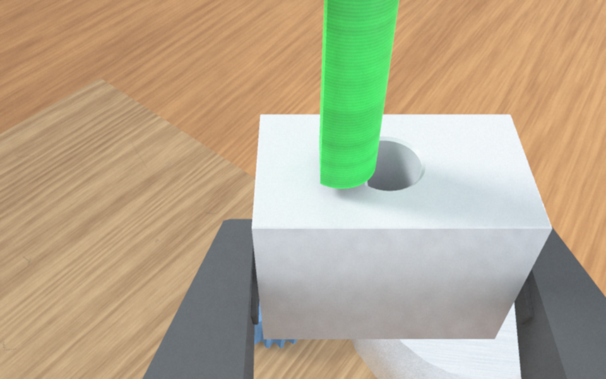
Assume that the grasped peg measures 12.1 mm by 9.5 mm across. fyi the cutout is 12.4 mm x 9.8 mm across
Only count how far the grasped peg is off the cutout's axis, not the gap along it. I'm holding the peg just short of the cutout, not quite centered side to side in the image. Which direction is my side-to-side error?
Leftward.
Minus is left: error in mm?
-7.9 mm
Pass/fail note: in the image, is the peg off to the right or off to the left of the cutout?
Off to the left
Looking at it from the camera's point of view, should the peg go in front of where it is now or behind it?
behind
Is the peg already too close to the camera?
Yes
